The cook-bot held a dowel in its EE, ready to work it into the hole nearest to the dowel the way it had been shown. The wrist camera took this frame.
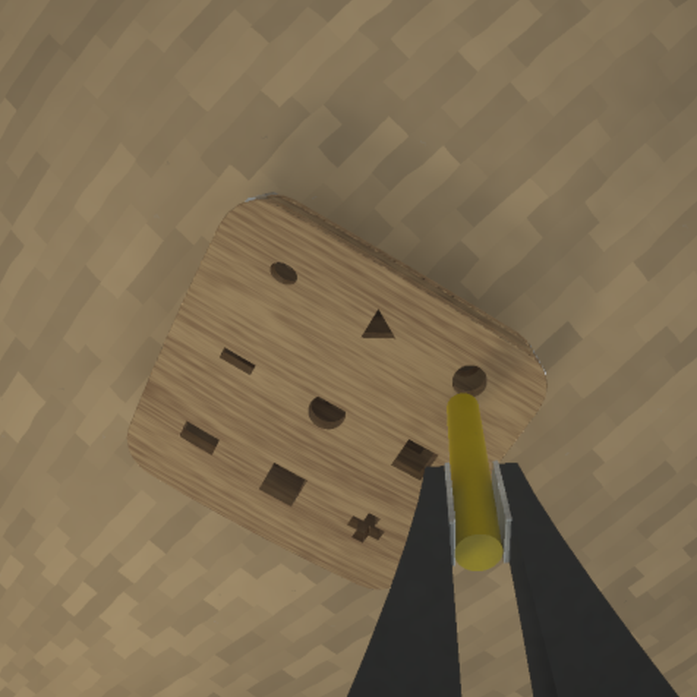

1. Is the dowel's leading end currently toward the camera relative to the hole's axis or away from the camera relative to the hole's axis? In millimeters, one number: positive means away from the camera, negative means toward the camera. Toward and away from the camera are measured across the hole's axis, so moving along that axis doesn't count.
7.3
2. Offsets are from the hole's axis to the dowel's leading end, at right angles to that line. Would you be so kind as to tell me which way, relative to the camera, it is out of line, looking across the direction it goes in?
Away from the camera
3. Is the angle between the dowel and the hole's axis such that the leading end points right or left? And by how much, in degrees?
right, 1°
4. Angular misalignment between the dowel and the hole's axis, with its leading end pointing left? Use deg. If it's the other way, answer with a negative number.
-1
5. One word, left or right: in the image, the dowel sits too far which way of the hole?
left
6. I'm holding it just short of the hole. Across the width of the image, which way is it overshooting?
To the left.
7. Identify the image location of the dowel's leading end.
(462, 407)
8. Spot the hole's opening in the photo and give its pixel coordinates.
(469, 381)
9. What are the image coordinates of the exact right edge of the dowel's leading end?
(478, 404)
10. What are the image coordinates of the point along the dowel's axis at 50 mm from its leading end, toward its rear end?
(471, 485)
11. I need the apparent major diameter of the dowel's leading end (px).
32 px
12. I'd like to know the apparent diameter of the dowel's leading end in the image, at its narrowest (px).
29 px
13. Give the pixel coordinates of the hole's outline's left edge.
(452, 385)
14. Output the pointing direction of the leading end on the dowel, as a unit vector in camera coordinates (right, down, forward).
[0.05, -0.33, 0.94]
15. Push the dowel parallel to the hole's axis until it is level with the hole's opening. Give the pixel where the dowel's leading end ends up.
(461, 402)
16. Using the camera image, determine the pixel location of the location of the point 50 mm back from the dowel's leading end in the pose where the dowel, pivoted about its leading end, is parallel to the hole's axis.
(475, 482)
